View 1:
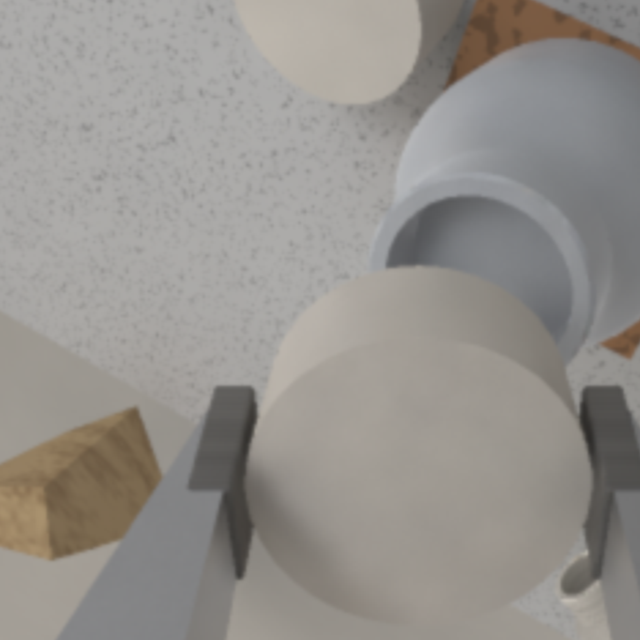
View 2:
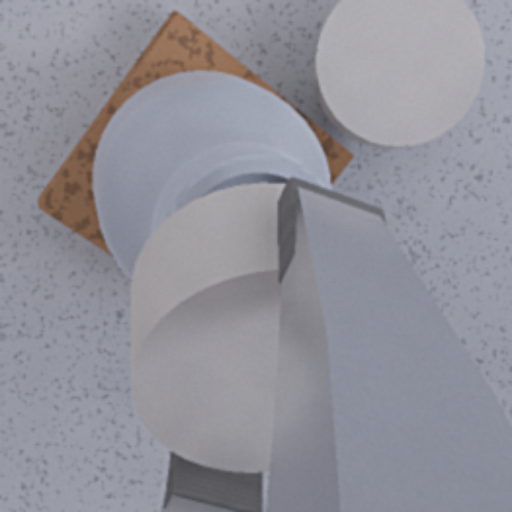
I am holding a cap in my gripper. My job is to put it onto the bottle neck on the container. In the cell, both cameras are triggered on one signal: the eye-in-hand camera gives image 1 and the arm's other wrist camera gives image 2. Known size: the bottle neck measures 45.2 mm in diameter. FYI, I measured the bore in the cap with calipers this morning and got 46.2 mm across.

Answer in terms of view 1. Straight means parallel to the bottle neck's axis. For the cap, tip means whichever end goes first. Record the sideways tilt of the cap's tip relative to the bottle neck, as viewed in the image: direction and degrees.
Left, 19.8°
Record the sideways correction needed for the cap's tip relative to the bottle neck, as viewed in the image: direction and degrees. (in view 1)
Right, 19.8°
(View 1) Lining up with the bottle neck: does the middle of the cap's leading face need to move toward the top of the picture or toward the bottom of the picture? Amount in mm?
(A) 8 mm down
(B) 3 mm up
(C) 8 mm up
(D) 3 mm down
C
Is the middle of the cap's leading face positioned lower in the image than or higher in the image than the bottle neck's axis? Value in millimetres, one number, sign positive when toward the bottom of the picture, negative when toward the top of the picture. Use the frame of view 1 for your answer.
+8
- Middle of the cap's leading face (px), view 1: [418, 405]
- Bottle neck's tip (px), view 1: [476, 290]
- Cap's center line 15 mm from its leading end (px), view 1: [418, 453]
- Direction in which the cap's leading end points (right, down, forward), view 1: [0.00, -0.47, 0.88]
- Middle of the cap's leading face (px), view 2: [257, 289]
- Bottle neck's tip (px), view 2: [255, 249]
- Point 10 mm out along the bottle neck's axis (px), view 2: [265, 262]
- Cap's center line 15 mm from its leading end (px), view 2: [266, 340]
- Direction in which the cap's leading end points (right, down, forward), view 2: [-0.13, -0.63, 0.77]
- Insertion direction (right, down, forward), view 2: [-0.24, -0.33, 0.91]
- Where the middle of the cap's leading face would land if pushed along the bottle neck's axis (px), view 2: [225, 242]
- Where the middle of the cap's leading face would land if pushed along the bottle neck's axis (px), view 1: [475, 326]
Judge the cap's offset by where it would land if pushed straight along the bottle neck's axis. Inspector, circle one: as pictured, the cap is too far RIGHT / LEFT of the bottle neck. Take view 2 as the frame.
Left
